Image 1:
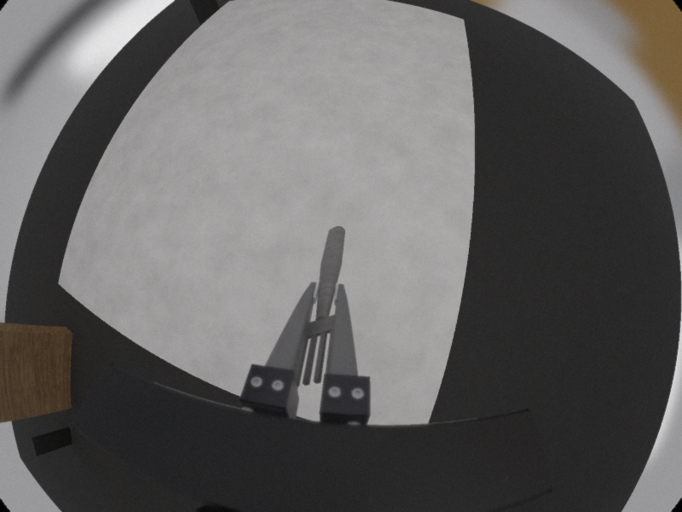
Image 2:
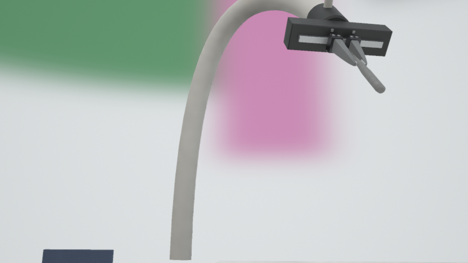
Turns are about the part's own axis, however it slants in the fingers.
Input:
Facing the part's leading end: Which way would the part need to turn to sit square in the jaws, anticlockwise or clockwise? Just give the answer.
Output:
anticlockwise
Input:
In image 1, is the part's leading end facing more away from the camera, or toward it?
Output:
away
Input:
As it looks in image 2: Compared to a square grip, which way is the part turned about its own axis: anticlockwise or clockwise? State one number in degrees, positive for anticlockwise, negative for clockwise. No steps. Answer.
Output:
-29
